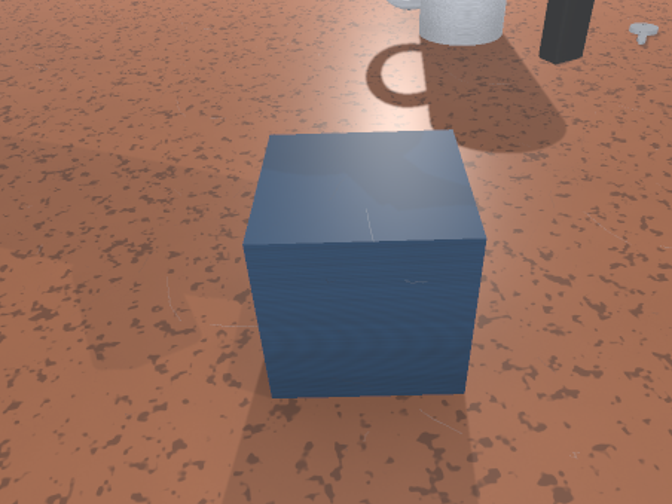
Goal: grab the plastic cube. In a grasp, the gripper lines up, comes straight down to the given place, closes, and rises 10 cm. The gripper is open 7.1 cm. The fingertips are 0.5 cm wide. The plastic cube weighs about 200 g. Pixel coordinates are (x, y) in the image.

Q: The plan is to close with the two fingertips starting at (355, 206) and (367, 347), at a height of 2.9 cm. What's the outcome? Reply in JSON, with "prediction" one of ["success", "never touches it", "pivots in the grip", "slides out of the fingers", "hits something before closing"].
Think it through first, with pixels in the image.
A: Way in: clear.
The fingers overlap it by 3.2 cm from their tips.
Width at the pads: 6.0 cm
Once gripped, the pads press on it head-on.
Weight: about 200 g
Center of mass: (364, 260), 0.2 cm horizontally from the middle of where it's gripped
The pads can hold that.
Answer: {"prediction": "success"}
